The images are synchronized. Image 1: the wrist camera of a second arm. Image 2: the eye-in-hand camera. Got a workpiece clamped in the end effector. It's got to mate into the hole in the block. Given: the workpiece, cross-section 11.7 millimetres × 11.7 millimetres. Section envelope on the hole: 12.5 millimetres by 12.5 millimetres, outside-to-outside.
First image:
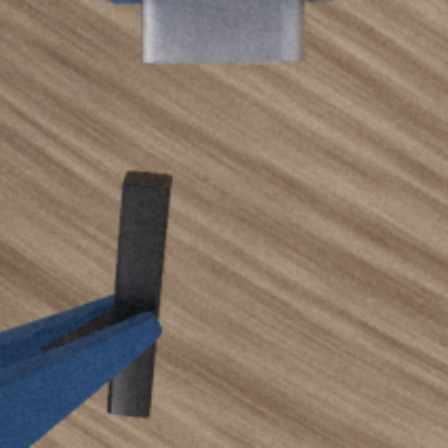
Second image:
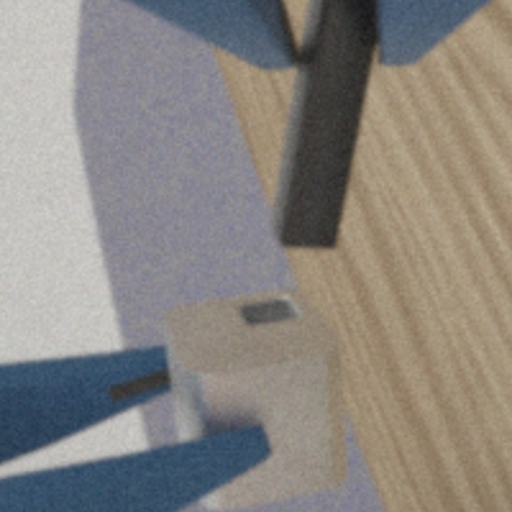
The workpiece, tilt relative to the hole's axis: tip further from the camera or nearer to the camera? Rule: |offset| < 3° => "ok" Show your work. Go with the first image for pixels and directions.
If it were straight, the workpiece would be seen about 97° from end-on
It's seen about 109° from end-on
Its tail end leans 109 - 97 = 12° further from the camera, so its tip points nearer to the camera
=> Nearer

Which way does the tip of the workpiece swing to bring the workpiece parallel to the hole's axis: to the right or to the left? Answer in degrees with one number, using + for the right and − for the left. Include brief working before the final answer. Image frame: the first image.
Tip at (148, 179)
50 mm back along its center line: (133, 352)
If it were straight, that would be at (154, 369)
The difference has a component of 23.0 px to the left
At about 3.84 px/mm, that's 23.0 / 3.84 = 6.0 mm
Its tail end leans asin(6.0 / 50) = 7° that way, so its tip points to the right
=> -7

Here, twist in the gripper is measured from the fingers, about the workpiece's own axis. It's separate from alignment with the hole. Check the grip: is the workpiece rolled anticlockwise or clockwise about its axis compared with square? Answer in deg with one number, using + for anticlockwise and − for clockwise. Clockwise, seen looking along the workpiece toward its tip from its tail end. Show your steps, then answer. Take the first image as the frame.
Across its tip, its midline runs from (124, 176) to (171, 181)
Square in the fingers, that would run from (124, 178) to (171, 179)
So it's rolled about 17° anticlockwise
=> 17

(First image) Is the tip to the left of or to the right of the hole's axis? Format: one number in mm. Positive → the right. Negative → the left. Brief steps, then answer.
Tip at (148, 179), hole at (258, 63)
Gap along the axis ≈ 28.2 mm
Pushed straight in, it lands at (146, 64)
Its miss has a component of 111.9 px to the left
Scale that way ≈ 4.15 px/mm
Offset = 111.9 / 4.15 = 27.0 mm
=> -27.0

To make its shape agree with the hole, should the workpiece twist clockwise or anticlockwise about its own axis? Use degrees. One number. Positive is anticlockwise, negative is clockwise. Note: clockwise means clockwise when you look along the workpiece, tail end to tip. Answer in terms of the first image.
3

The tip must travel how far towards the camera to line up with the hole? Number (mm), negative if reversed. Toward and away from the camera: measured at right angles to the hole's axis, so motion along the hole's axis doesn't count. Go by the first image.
3.6

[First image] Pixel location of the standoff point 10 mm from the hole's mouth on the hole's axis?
(258, 104)

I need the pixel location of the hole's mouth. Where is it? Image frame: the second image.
(268, 310)

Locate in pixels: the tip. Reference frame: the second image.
(302, 236)

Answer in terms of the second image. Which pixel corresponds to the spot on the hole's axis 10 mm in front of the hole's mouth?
(265, 271)

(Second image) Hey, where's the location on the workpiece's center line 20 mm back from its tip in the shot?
(319, 142)

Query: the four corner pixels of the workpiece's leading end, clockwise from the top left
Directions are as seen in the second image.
(268, 221), (323, 224), (338, 250), (279, 248)

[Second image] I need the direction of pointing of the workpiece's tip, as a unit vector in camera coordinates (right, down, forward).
[-0.18, 0.95, 0.26]

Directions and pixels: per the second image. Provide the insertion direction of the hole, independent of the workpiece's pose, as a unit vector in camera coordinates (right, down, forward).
[0.03, 0.98, 0.20]

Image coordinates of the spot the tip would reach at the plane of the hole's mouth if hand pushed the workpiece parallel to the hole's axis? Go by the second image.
(309, 360)

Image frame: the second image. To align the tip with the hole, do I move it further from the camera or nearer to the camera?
Further

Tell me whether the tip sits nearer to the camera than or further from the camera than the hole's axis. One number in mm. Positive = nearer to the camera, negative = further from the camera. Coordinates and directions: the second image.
25.9
